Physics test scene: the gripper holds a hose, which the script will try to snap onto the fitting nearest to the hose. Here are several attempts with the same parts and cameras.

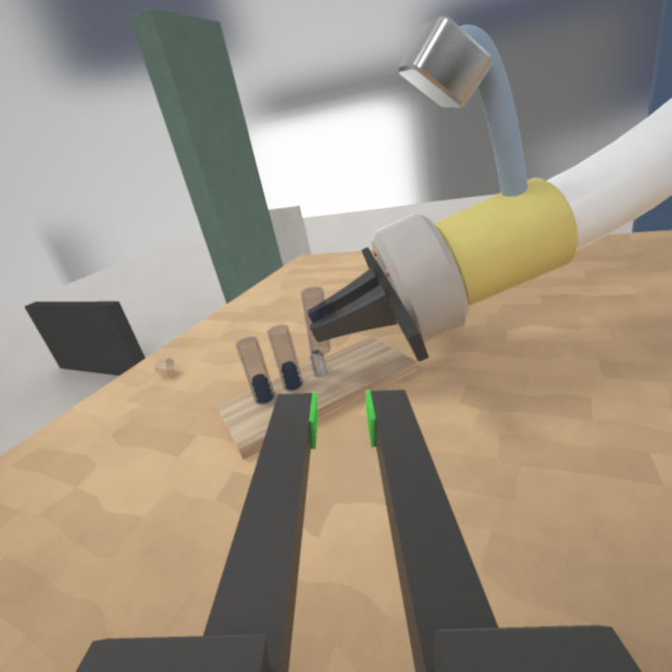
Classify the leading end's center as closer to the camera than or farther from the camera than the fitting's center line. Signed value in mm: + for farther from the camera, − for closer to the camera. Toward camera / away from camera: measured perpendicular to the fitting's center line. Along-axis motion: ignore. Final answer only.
-5
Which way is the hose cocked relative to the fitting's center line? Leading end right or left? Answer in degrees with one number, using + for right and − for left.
-4
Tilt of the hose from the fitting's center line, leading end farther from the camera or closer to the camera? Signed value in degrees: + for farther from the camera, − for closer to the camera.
6
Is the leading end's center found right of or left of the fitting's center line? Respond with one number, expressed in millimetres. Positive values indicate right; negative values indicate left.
4
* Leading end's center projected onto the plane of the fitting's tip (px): [321, 354]
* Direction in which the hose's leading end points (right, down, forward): [0.10, 0.85, 0.52]
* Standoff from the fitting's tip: 3 mm

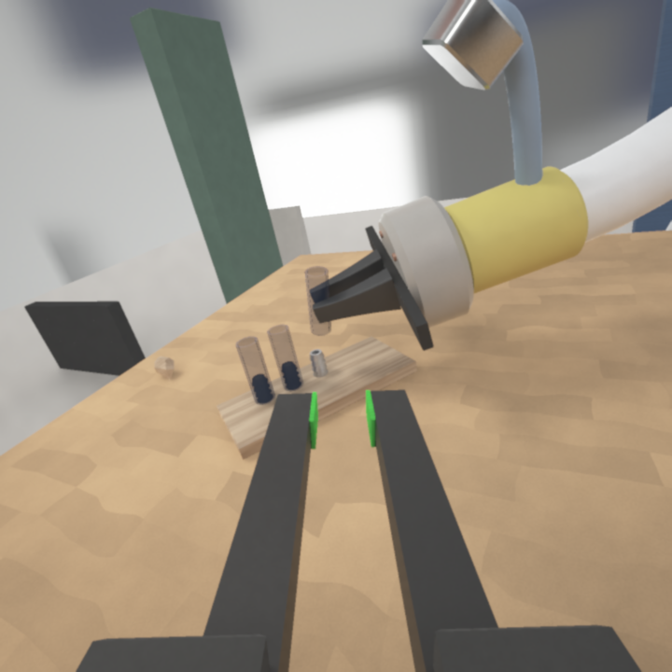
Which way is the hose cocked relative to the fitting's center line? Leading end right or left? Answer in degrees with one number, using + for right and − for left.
-7
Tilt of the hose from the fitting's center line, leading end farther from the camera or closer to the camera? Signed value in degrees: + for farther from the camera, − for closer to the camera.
11
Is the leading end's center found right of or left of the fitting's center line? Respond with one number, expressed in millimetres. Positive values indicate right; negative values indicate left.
7
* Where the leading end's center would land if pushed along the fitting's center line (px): [325, 350]
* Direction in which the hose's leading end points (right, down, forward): [0.05, 0.81, 0.59]
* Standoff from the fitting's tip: 16 mm

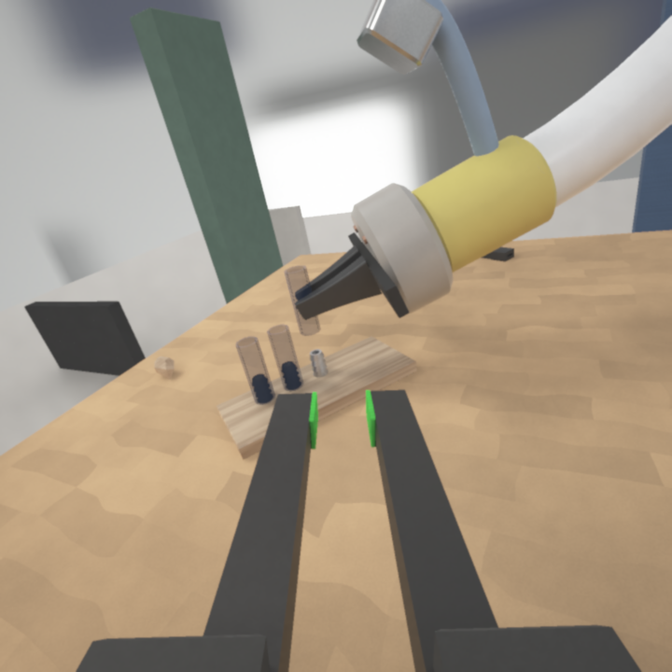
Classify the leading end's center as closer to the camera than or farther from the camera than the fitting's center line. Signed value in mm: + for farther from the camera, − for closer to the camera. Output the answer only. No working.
0
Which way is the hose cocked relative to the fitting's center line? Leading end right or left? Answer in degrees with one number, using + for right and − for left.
0
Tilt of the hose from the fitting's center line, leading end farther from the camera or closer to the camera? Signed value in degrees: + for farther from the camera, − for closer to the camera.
0
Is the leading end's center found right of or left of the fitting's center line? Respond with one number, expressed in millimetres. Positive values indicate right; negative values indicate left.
0
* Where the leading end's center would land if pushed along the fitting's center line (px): [315, 352]
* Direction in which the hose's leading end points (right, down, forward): [0.19, 0.88, 0.44]
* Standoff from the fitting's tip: 17 mm

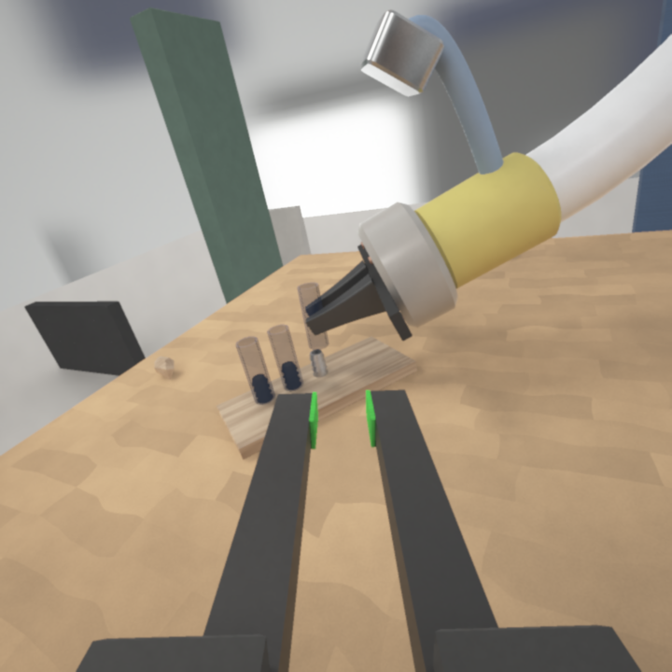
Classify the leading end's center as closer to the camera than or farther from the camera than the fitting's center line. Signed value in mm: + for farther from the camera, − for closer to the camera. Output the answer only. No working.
4
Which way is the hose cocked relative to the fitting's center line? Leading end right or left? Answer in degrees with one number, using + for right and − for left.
-3
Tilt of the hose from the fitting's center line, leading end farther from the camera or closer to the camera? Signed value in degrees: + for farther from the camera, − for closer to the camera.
-2
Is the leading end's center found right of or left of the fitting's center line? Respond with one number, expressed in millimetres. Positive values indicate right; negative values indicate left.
3
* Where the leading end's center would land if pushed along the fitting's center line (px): [319, 348]
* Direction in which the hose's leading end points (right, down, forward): [0.15, 0.90, 0.40]
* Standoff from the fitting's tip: 2 mm

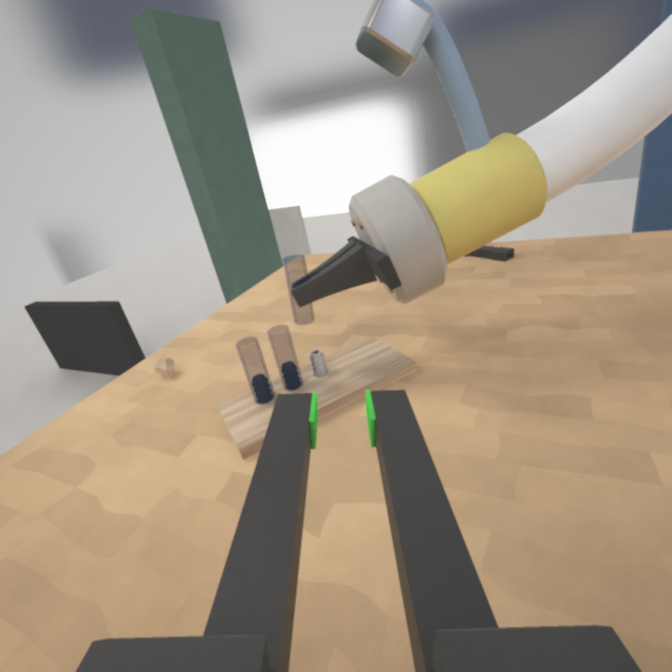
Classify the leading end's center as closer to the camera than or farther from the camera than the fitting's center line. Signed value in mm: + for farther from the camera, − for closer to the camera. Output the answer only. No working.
5
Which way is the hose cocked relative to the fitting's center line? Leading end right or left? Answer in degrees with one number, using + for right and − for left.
-4
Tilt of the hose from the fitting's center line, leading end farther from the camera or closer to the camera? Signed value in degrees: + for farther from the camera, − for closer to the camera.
0
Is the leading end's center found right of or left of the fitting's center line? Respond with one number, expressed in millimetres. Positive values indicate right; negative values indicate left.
-2
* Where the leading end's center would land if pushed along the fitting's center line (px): [311, 349]
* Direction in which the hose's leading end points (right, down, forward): [0.12, 0.89, 0.43]
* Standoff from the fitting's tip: 23 mm

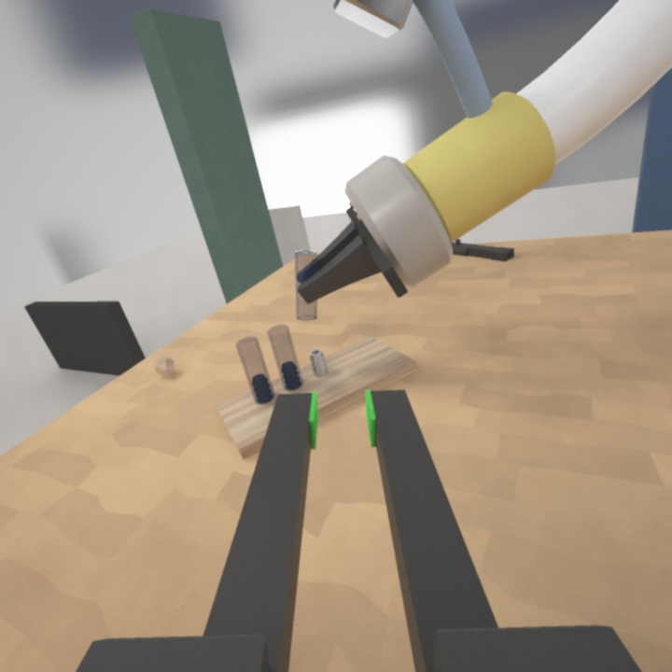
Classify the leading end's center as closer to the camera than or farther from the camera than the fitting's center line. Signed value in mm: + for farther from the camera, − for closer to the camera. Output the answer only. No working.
3
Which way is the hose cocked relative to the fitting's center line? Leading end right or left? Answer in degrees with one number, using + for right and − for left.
-12
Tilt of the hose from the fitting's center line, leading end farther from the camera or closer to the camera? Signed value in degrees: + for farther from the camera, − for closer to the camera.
-9
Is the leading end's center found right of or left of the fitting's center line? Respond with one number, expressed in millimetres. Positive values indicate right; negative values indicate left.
0
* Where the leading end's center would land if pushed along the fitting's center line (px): [314, 350]
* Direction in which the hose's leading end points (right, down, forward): [0.00, 0.96, 0.27]
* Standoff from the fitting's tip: 25 mm

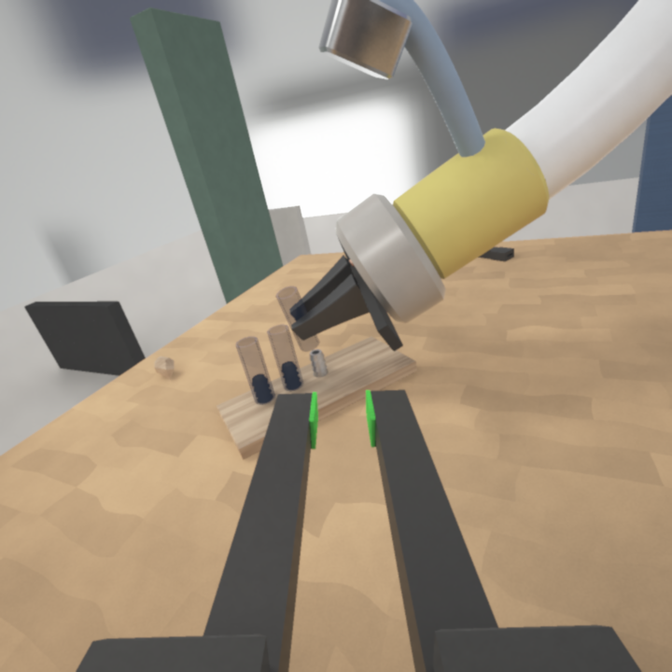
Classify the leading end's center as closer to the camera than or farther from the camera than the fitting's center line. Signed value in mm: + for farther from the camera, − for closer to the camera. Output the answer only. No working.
0
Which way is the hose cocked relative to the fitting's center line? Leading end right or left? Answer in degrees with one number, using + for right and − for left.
8
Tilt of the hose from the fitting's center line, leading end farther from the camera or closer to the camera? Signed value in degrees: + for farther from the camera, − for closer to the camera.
9
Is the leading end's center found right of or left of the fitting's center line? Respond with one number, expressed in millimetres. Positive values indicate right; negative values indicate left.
-3
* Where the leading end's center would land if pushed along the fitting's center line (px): [311, 352]
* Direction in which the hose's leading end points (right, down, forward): [0.30, 0.76, 0.58]
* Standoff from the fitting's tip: 6 mm

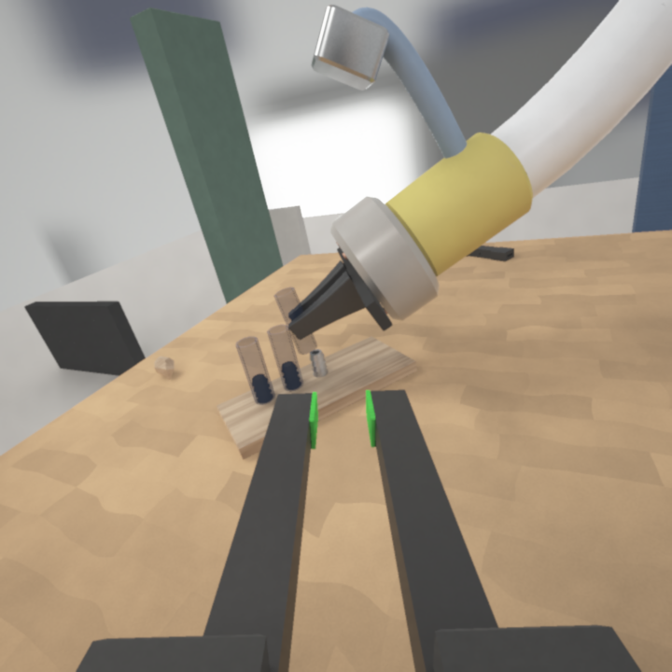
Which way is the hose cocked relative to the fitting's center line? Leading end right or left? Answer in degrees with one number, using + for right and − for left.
8
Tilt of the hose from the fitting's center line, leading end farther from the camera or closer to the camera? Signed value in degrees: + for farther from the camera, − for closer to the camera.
-1
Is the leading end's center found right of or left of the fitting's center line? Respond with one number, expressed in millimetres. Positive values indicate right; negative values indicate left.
-5
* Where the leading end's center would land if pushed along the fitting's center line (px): [309, 353]
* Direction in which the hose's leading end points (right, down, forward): [0.32, 0.85, 0.42]
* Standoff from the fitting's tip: 4 mm
